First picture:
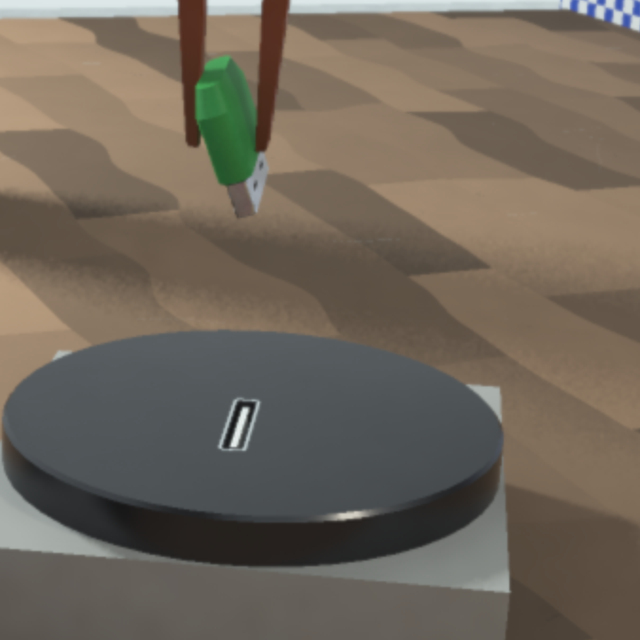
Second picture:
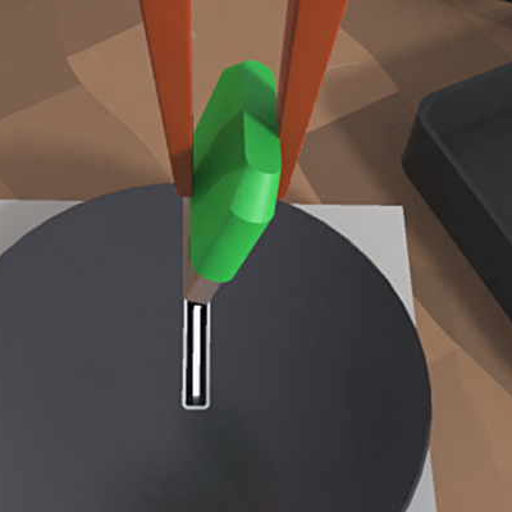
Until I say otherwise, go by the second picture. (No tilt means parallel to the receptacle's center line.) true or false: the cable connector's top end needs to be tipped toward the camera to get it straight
true
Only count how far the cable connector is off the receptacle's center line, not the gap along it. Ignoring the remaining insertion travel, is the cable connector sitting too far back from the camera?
No.
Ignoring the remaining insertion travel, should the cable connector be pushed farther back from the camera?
Yes.
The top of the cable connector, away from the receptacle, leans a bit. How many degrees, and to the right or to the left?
20° to the right
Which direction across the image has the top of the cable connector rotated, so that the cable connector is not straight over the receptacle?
Right
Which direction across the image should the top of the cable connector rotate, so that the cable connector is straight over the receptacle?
Left
